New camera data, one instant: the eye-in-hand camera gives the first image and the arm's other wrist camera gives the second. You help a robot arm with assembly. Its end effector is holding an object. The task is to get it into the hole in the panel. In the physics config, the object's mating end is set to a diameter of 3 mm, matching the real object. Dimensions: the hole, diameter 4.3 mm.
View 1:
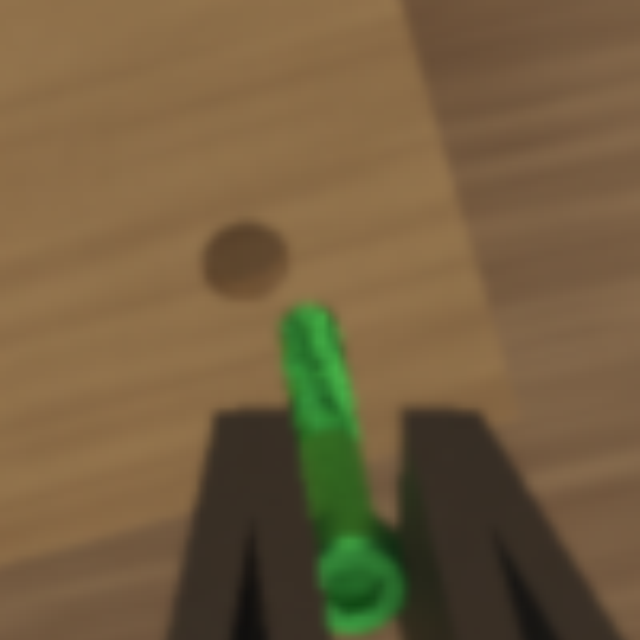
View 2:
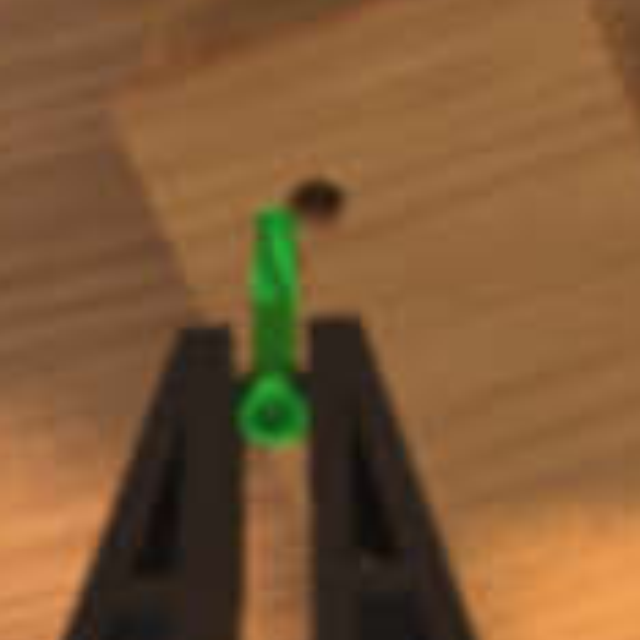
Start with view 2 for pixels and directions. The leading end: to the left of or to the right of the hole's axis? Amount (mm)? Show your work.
Leading end at (275, 223), hole at (317, 206)
Gap along the axis ≈ 4.1 mm
Pushed straight in, it lands at (277, 190)
Its miss has a component of 40.1 px left
Scale that way ≈ 14.53 px/mm
Offset = 40.1 / 14.53 = 2.8 mm
So: Left, 2.8 mm
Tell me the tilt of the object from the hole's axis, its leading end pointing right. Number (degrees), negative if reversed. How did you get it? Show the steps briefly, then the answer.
Leading end at (275, 223)
20 mm back along its center line: (274, 403)
If it were straight, that would be at (263, 408)
The difference has a component of 10.4 px right
At about 16.65 px/mm, that's 10.4 / 16.65 = 0.6 mm
Its rear end leans asin(0.6 / 20) = 2° that way, so its leading end points left
So: -2
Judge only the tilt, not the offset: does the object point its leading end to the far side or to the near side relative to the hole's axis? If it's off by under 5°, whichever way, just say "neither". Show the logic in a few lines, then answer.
Leading end at (275, 223)
20 mm back along its center line: (274, 403)
If it were straight, that would be at (263, 408)
The difference has a component of 5.5 px to the near side
At about 14.12 px/mm, that's 5.5 / 14.12 = 0.4 mm
Its rear end leans asin(0.4 / 20) = 1° that way, so its leading end points to the far side
So: neither
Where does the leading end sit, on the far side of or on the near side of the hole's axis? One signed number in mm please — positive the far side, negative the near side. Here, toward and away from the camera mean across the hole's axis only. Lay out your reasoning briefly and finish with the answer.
View 2: leading end at (275, 223), hole at (317, 206)
View 1: leading end at (308, 328), hole at (245, 261)
Let g be the gap along the axis, d the offset away from view 2's camera, and s the offset to the right in view 2
s ≈ -2.8 mm
In view 2 it looks 1.2 mm out along the axis: 0.53 g + 0.85 d + 0.01 s = 1.2
In view 1 it looks 3.6 mm out along the axis: 0.47 g - 0.83 d - 0.3 s = 3.6
Solving: g = 4.0 mm, d = -1.1 mm
So: -1.1
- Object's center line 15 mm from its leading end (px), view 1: (338, 505)
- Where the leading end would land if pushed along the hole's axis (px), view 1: (298, 287)
